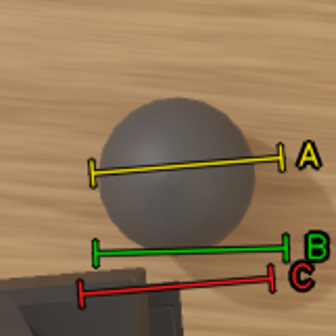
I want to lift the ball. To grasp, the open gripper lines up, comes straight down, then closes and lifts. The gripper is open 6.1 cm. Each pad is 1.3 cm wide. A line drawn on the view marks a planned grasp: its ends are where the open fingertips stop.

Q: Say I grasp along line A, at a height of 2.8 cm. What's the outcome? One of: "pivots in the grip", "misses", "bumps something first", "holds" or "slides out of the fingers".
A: holds
